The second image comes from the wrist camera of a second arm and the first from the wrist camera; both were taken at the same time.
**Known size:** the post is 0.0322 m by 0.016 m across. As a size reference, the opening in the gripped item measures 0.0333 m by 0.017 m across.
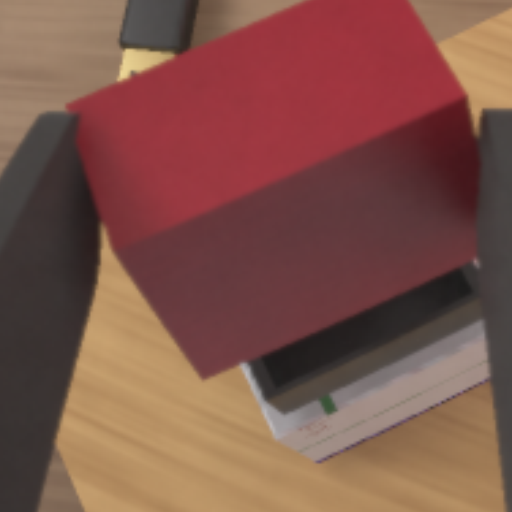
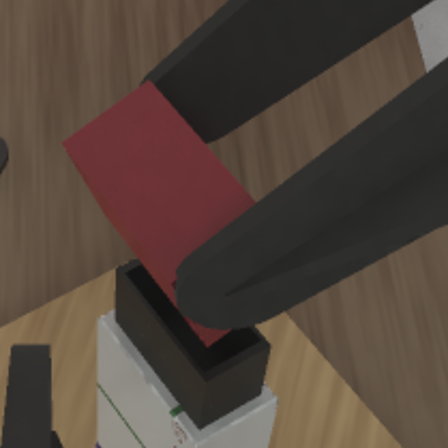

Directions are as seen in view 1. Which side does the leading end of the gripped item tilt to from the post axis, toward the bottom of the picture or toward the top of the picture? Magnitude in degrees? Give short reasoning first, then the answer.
Leading end at (320, 250)
20 mm back along its center line: (278, 151)
If it were straight, that would be at (301, 205)
The difference has a component of 57.0 px toward the top of the picture
At about 9.58 px/mm, that's 57.0 / 9.58 = 5.9 mm
Its rear end leans asin(5.9 / 20) = 17° that way, so its leading end points toward the bottom of the picture
Answer: down, 17°

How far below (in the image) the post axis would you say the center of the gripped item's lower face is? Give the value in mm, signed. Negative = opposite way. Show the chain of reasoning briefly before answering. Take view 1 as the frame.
Leading end at (320, 250), post at (351, 294)
Gap along the axis ≈ 22.2 mm
Pushed straight on, it lands at (336, 287)
Its miss has a component of 6.9 px toward the top of the picture
Scale that way ≈ 7.46 px/mm
Offset = 6.9 / 7.46 = 0.9 mm
Answer: -0.9

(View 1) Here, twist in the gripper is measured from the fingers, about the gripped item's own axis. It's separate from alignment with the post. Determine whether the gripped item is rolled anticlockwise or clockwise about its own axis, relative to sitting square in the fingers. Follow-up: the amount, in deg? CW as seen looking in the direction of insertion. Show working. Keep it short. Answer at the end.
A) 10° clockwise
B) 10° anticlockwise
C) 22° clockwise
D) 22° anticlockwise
Across its leading end, its midline runs from (177, 312) to (462, 185)
Square in the fingers, that would run from (171, 263) to (477, 233)
So it's rolled about 22° anticlockwise
Answer: D

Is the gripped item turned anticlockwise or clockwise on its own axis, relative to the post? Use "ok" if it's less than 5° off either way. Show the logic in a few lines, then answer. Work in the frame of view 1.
Across its leading end, its midline runs from (177, 312) to (462, 185)
Matched to the post, that would run from (178, 315) to (460, 183)
So it's rolled about 1° clockwise
Answer: ok

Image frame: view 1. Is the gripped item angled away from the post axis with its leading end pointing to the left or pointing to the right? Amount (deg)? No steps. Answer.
right, 7°

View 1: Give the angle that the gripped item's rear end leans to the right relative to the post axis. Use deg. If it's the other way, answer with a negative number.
-7
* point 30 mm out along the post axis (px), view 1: (331, 242)
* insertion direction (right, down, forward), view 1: [0.06, 0.42, 0.91]
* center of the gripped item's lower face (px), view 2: (195, 249)
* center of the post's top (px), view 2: (191, 306)
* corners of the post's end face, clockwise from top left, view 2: (115, 268), (178, 235), (271, 345), (205, 382)
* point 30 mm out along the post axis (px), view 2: (201, 215)
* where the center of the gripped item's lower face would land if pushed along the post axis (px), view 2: (188, 314)
